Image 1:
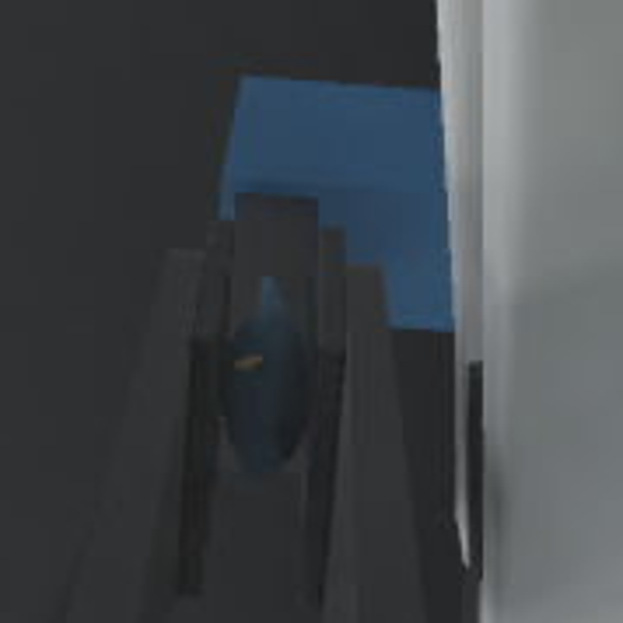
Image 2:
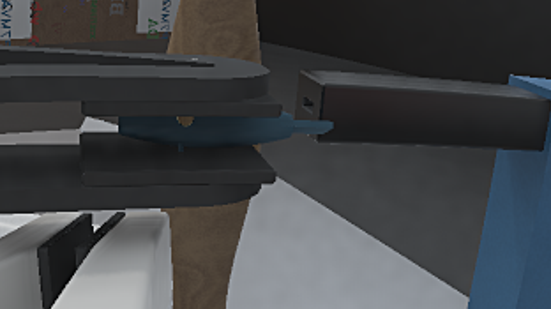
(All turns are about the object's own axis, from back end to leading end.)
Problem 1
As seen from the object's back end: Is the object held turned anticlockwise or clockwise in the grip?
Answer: anticlockwise
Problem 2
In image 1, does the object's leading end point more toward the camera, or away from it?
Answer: away
